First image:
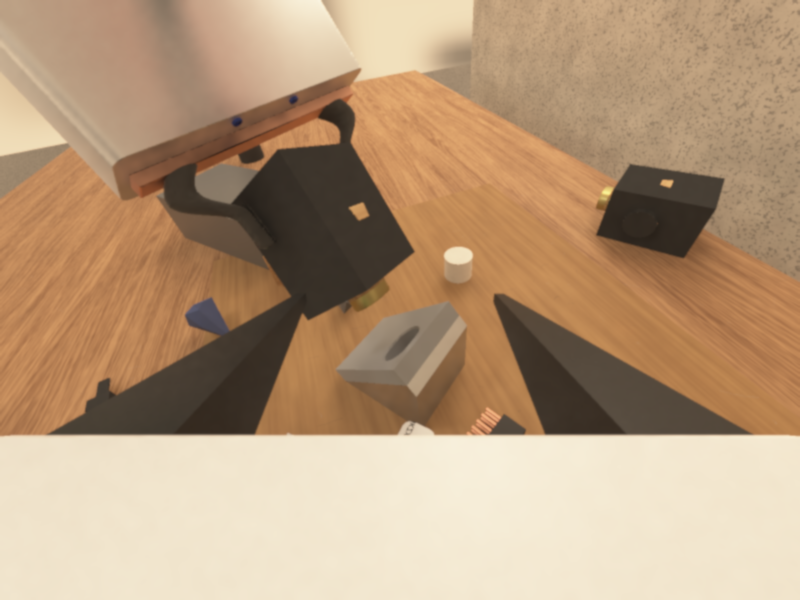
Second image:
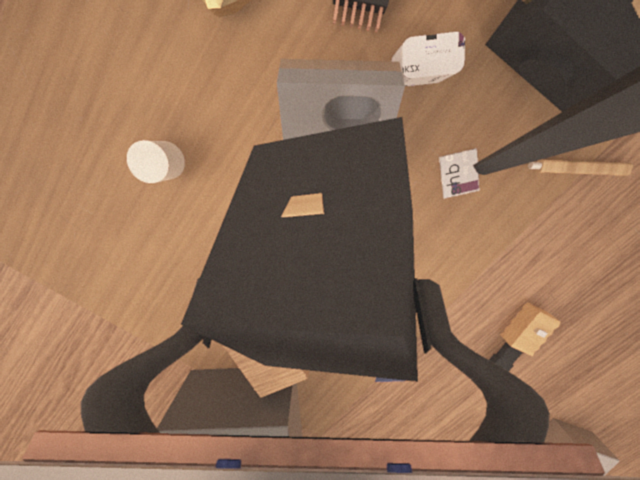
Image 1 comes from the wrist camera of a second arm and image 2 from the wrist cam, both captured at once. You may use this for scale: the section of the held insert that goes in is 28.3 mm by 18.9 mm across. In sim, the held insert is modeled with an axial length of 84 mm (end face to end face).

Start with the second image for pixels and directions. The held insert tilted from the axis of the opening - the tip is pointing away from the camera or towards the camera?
away
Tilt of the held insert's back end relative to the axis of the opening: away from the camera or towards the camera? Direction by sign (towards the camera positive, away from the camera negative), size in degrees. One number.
2
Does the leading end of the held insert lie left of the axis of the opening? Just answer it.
yes
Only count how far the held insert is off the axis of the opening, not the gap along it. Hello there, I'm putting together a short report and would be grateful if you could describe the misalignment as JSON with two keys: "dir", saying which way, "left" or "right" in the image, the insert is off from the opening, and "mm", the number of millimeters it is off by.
{"dir": "left", "mm": 6.0}
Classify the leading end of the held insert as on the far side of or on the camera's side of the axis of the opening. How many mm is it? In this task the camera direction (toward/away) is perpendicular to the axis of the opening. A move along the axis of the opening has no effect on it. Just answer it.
far side, 2.4 mm
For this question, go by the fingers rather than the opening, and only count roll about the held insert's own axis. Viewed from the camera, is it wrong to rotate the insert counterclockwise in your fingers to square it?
Yes
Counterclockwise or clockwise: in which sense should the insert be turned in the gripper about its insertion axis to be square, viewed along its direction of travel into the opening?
Clockwise
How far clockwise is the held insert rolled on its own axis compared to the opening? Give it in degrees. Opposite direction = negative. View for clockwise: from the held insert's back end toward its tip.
-19
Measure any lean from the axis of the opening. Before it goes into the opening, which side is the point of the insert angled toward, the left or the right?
It's angled toward the right.
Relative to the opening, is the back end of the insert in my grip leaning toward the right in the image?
No
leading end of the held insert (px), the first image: (373, 300)
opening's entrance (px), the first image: (401, 342)
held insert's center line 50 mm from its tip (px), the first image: (327, 227)
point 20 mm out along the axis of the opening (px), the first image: (380, 318)
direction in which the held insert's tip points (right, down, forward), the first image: [0.52, 0.84, 0.18]
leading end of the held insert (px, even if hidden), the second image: (341, 162)
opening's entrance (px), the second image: (352, 115)
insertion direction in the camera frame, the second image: [0.02, -0.85, 0.53]
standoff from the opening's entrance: 30.1 mm
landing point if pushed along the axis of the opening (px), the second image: (340, 120)
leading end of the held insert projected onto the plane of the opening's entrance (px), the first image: (403, 336)
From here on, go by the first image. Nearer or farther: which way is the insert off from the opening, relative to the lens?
Farther
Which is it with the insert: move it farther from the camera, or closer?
Move it closer to the camera, 5.4 mm.
